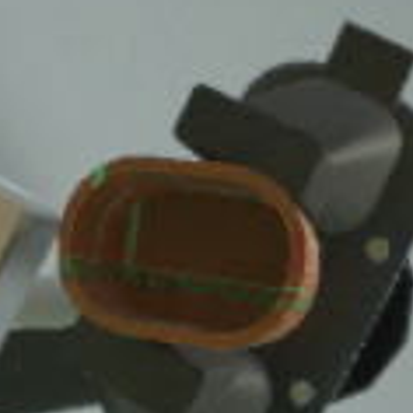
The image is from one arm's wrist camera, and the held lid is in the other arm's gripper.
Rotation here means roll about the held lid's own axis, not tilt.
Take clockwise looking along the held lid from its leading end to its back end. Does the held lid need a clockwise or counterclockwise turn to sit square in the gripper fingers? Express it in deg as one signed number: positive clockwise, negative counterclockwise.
+19.7
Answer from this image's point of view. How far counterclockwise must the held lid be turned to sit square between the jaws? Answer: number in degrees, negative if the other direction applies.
-19.7
